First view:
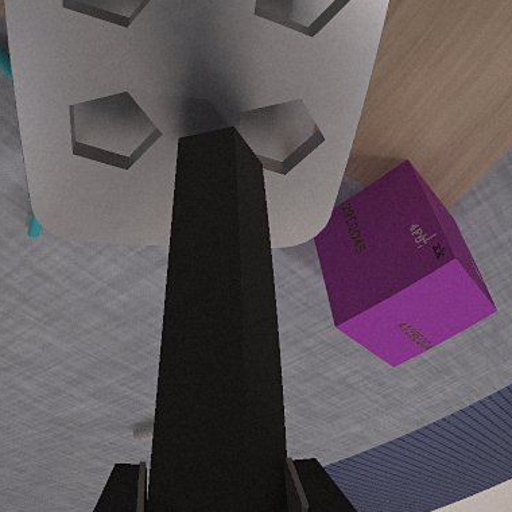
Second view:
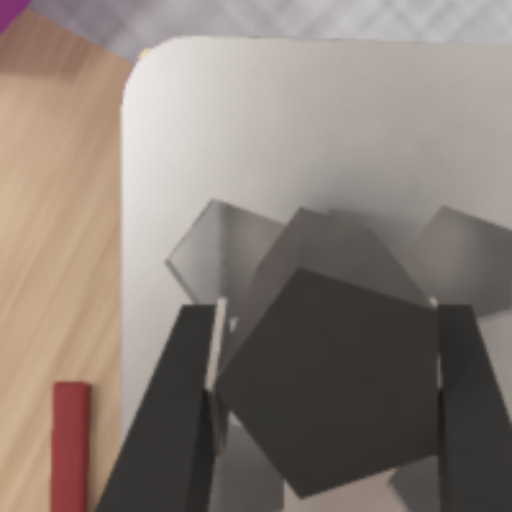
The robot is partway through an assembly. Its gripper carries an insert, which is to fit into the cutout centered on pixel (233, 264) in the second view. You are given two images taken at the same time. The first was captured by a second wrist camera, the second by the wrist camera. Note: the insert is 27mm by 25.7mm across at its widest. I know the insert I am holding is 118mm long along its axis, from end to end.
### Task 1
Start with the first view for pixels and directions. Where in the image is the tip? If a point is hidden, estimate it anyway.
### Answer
(215, 161)
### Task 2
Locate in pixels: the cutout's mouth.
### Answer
(277, 138)
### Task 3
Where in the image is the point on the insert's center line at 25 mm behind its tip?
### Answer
(216, 220)
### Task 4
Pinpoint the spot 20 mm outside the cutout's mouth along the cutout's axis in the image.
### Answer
(288, 178)
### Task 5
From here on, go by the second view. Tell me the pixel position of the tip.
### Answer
(320, 267)
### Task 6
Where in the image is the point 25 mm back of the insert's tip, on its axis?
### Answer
(322, 281)
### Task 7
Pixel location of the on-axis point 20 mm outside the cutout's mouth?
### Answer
(221, 274)
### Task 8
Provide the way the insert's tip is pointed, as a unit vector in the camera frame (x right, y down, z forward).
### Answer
[-0.06, -0.13, 0.99]
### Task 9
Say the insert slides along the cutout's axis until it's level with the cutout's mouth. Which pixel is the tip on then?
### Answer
(322, 261)
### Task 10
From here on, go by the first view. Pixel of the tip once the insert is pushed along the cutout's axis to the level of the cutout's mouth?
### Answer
(213, 139)
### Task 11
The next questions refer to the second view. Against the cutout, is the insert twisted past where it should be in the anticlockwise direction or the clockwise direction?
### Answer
anticlockwise
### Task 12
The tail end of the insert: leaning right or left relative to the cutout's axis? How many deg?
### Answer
3° right
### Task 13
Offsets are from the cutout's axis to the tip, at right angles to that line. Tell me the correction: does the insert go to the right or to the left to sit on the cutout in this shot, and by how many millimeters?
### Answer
To the left, 20.8 millimeters
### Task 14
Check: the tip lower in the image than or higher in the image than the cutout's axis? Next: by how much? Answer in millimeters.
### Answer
0.7 mm higher
